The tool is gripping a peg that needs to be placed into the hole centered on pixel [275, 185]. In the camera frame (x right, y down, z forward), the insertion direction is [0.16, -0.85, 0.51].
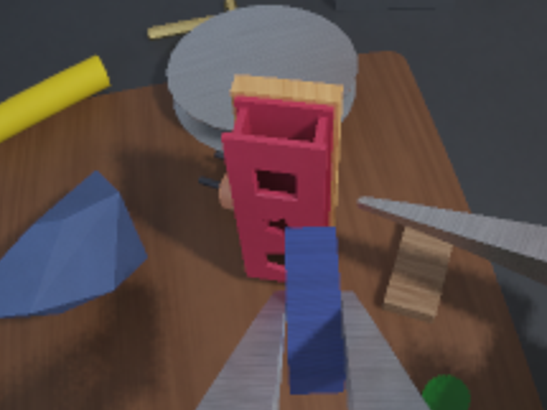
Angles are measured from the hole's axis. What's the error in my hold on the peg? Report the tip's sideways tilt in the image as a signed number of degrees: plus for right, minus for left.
-12°
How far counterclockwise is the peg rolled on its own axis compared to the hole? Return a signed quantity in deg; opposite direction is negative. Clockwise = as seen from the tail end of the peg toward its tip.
0
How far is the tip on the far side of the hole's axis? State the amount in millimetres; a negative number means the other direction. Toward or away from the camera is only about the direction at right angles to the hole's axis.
-36.0
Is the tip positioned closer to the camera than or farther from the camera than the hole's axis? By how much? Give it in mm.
closer, 36.0 mm
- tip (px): [310, 240]
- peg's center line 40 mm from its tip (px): [316, 376]
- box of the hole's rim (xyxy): [254, 170, 296, 199]
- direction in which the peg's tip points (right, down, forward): [-0.04, -0.86, 0.51]
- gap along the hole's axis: 41.4 mm
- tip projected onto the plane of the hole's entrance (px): [331, 130]
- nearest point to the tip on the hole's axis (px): [251, 284]
